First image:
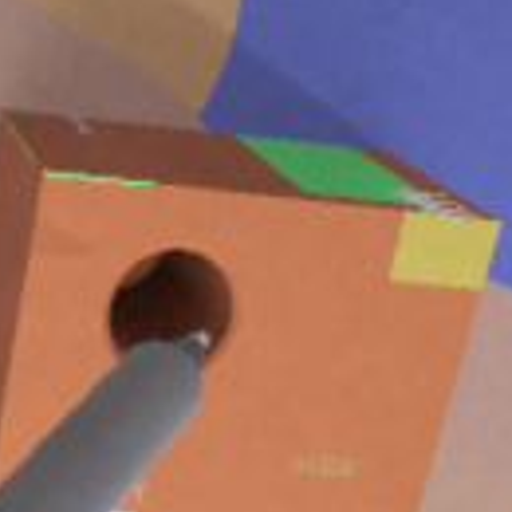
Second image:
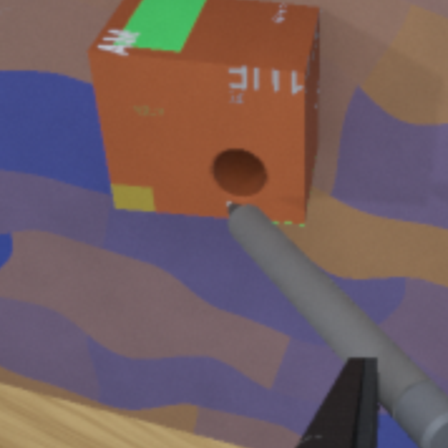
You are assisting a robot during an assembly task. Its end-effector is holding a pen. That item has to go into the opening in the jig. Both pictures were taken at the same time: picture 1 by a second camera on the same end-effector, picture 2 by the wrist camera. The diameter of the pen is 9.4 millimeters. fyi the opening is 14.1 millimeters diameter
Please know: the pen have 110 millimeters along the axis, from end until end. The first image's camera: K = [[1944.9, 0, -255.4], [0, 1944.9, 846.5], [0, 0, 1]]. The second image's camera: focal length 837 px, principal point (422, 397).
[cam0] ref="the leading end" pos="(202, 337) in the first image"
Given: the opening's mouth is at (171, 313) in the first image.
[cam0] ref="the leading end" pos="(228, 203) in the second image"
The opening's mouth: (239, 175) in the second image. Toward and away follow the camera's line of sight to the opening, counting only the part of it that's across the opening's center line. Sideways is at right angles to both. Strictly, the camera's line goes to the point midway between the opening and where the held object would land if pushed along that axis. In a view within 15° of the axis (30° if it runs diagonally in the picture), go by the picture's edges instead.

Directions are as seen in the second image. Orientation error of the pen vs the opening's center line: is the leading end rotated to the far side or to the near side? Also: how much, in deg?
far side, 20°
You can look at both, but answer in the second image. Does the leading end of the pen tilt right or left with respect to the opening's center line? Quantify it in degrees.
left, 23°
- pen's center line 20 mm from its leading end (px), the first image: (137, 409)
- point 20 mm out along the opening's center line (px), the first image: (208, 362)
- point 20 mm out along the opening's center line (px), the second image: (226, 216)
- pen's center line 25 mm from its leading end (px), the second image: (263, 240)
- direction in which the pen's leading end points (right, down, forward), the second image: [-0.49, -0.51, 0.71]
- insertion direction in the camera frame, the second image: [0.00, -0.70, 0.71]
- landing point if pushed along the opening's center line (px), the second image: (236, 177)
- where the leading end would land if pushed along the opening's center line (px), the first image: (179, 307)
